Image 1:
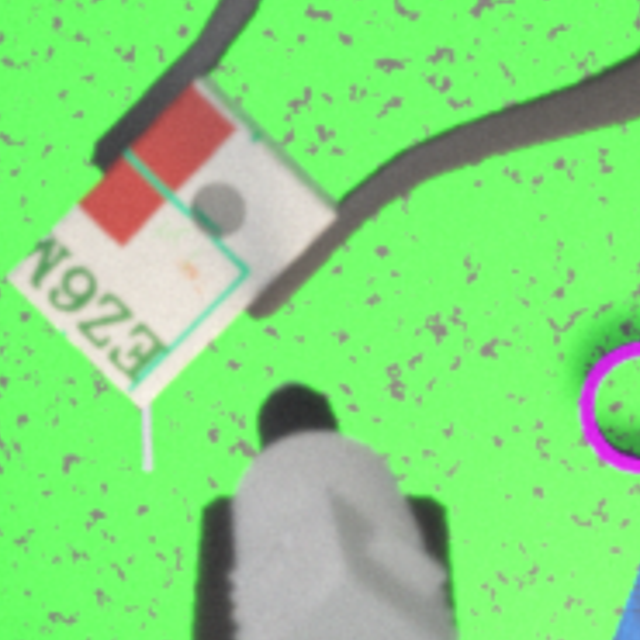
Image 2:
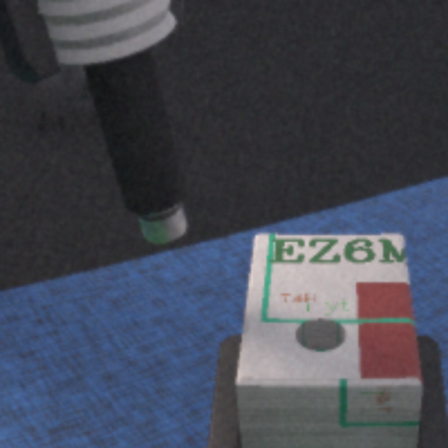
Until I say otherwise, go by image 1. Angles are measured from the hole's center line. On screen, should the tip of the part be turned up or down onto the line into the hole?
down
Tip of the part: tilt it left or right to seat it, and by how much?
Right by 7°
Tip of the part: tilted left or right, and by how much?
Left by 7°
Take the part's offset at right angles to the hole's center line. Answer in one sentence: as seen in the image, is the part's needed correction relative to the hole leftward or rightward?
Its needed correction is leftward.
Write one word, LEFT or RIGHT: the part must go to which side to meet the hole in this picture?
LEFT
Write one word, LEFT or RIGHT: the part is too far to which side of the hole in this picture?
RIGHT
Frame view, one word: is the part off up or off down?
down
